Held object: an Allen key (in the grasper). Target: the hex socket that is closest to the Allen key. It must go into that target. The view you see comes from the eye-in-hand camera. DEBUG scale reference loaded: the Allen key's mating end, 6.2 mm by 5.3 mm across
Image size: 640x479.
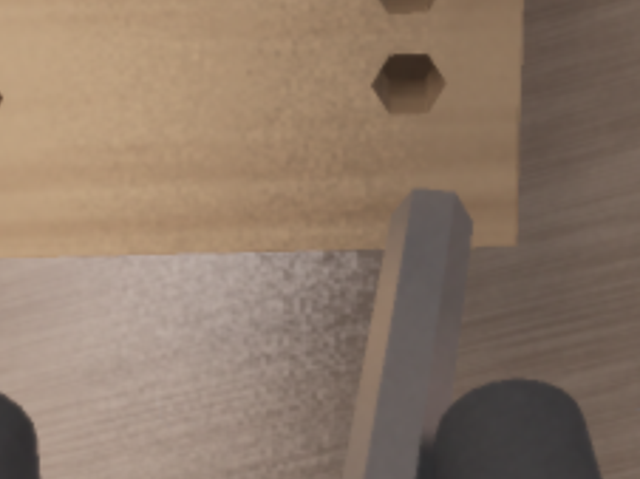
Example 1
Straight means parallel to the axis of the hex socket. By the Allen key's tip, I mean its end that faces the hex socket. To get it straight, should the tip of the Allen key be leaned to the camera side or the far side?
Lean it 8° to the far side.
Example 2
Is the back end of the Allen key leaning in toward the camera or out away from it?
away
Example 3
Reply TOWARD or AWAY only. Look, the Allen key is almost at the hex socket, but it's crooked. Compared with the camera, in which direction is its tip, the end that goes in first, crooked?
TOWARD
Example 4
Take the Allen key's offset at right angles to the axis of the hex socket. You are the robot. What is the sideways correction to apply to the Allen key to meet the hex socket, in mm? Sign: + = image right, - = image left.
-1.2 mm
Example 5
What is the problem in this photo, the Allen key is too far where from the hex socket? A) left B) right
B
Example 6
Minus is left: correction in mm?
-1.2 mm
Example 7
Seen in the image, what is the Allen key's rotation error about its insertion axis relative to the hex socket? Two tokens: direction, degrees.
clockwise 4
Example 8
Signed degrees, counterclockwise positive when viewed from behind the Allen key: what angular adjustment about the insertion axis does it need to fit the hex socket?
+4
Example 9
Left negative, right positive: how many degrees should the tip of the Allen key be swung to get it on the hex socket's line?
-8°
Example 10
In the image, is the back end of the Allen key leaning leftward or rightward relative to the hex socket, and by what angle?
Leftward, 8°
